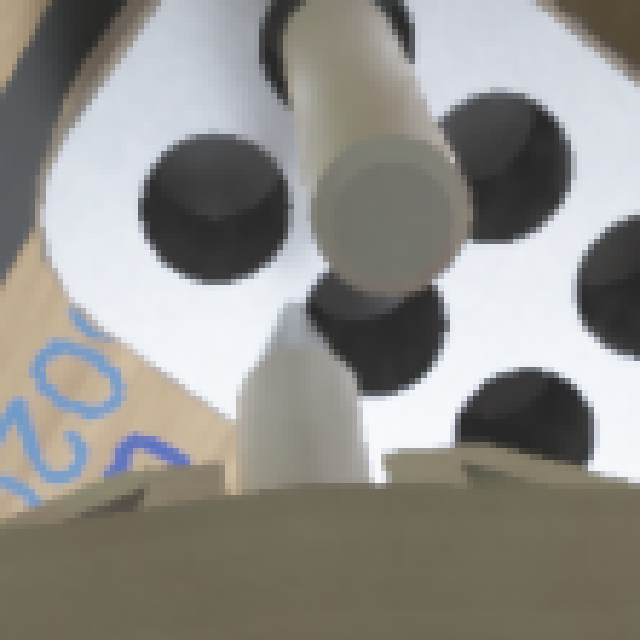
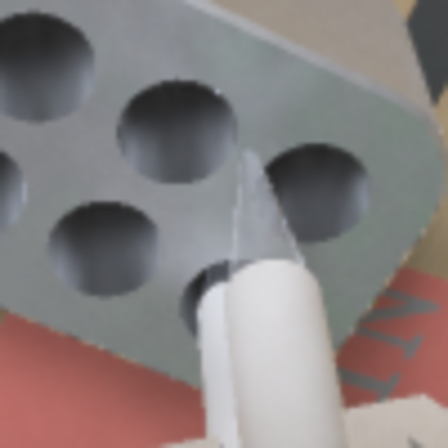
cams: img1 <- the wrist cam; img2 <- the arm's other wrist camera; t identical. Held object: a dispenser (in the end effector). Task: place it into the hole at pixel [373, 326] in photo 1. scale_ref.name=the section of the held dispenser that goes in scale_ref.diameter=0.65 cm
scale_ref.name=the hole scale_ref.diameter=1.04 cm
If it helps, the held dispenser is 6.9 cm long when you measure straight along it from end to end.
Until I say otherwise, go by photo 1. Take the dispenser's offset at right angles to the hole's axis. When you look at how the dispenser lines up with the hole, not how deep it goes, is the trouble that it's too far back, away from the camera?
No
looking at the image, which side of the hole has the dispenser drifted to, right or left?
left
